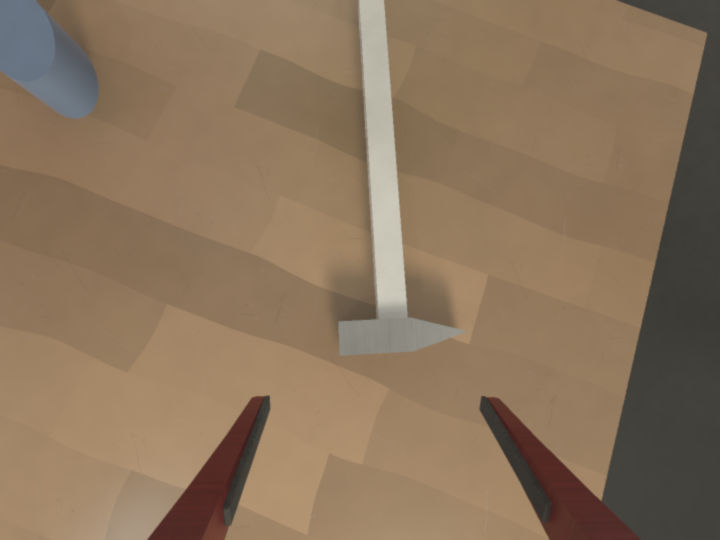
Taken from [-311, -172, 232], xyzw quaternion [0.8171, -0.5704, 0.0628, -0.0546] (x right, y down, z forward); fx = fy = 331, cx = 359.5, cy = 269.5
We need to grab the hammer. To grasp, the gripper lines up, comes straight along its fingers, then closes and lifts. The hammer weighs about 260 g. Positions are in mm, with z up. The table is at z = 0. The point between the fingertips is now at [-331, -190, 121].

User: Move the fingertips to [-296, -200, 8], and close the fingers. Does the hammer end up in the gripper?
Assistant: No.
